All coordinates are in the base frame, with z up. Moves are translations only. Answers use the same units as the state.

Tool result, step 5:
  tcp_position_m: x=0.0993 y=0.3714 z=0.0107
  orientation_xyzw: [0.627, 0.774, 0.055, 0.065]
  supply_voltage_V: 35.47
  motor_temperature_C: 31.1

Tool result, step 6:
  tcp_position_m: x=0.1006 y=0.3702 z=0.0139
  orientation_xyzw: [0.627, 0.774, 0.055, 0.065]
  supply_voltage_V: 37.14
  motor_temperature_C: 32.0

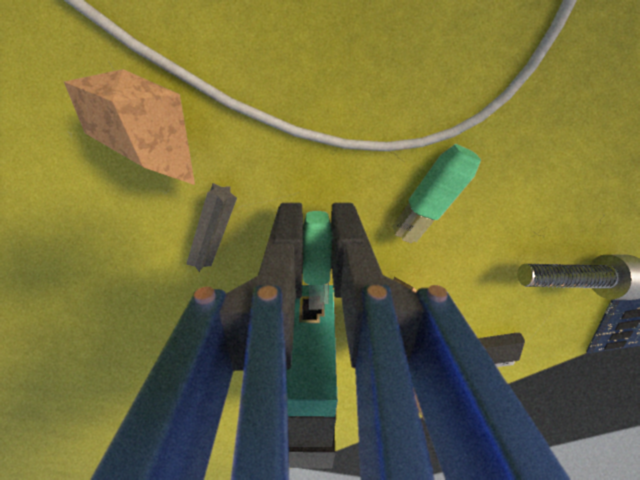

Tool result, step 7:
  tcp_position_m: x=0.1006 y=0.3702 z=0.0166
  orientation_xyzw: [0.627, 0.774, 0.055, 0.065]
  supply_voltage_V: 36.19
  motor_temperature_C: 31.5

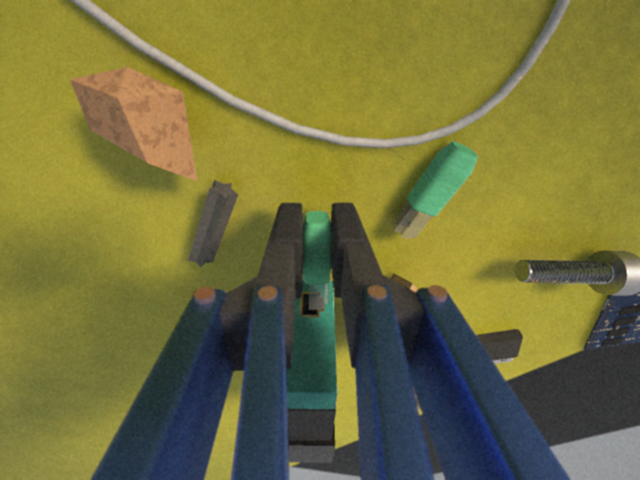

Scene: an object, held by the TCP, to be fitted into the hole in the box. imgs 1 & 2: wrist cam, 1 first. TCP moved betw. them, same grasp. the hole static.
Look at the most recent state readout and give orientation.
[0.627, 0.774, 0.055, 0.065]

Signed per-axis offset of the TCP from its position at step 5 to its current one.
x=0.0013 y=-0.0012 z=0.0059

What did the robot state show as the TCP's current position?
x=0.1006 y=0.3702 z=0.0166
